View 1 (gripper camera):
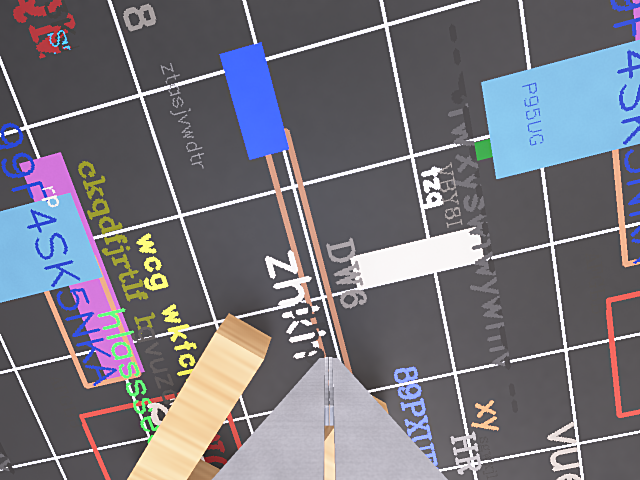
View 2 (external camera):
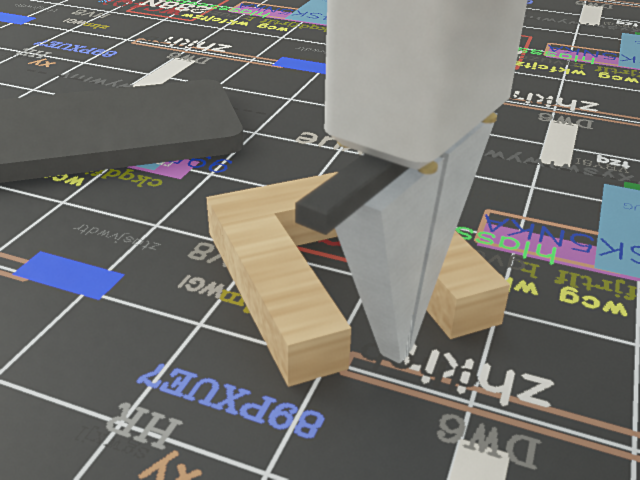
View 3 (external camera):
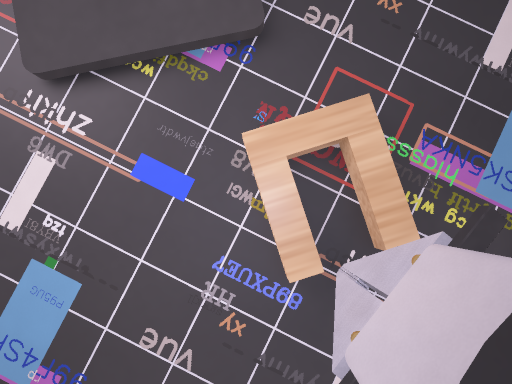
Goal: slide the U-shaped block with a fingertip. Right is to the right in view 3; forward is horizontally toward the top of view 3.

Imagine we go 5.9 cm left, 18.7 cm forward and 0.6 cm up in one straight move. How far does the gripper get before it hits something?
About 7.2 cm
